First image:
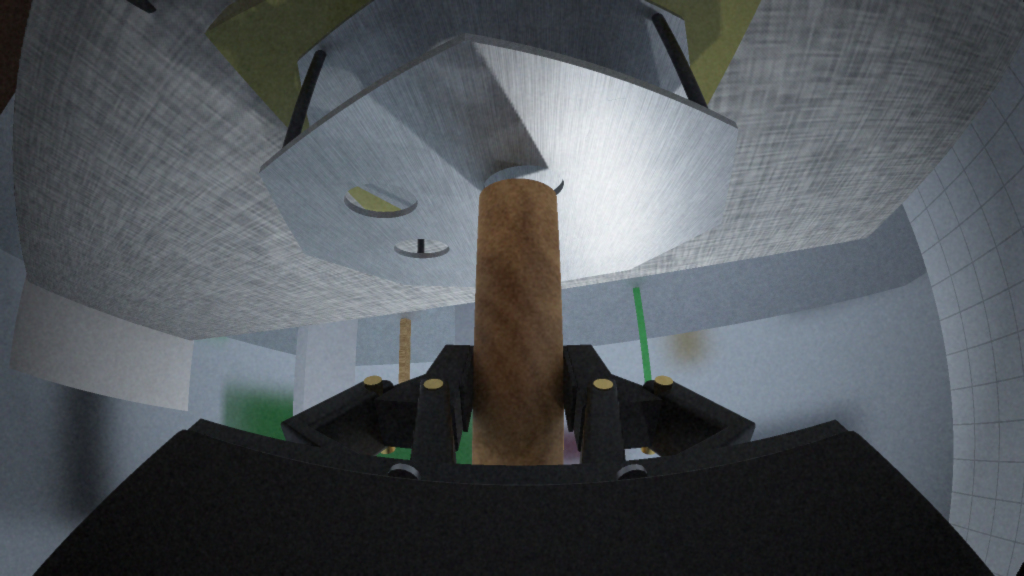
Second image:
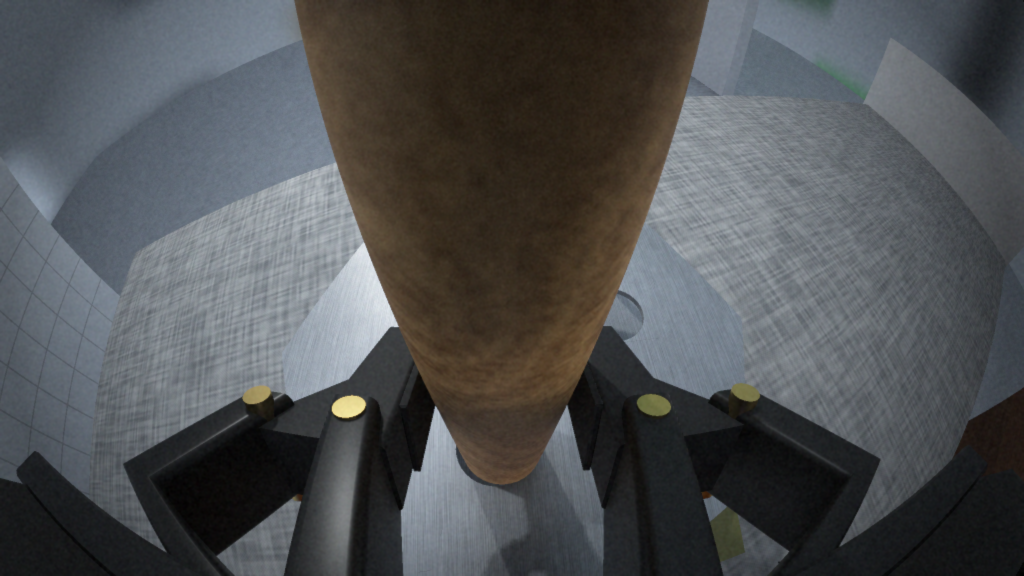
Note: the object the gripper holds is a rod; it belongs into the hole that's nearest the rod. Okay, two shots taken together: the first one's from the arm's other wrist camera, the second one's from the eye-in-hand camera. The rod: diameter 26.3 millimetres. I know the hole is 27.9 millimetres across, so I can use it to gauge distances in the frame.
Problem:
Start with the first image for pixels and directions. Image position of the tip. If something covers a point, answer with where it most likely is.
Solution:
(518, 199)

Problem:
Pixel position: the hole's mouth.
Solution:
(523, 187)

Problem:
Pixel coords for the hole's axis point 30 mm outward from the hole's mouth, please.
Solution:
(529, 270)

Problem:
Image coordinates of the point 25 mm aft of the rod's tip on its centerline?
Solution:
(518, 269)

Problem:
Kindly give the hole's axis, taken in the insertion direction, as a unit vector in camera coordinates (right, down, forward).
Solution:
[-0.05, -0.97, 0.25]

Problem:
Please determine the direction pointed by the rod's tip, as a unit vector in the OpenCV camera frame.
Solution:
[0.01, -0.95, 0.30]

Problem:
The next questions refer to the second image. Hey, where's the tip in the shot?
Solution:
(501, 446)

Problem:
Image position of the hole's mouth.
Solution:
(495, 447)

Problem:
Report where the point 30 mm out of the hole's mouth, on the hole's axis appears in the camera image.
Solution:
(487, 419)

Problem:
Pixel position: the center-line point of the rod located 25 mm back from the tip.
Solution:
(501, 426)

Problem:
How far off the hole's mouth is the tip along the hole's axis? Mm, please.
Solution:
5.3 mm

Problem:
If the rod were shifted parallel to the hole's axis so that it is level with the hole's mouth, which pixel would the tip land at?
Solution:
(502, 449)

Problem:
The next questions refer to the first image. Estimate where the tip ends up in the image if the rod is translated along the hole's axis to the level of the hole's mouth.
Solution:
(517, 186)

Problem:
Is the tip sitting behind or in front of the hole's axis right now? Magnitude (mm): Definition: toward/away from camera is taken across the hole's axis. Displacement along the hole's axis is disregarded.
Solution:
1.0 mm in front

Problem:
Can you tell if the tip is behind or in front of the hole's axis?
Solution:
in front

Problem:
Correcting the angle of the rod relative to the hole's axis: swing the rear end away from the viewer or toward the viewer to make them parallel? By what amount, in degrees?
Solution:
3° away

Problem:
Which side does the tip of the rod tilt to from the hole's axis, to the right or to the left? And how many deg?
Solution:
3° right

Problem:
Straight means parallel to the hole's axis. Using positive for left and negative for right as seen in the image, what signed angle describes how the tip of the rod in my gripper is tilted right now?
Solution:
-3°

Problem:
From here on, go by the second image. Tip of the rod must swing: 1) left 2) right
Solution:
2

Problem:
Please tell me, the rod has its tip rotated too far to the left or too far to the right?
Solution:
Too far to the left.
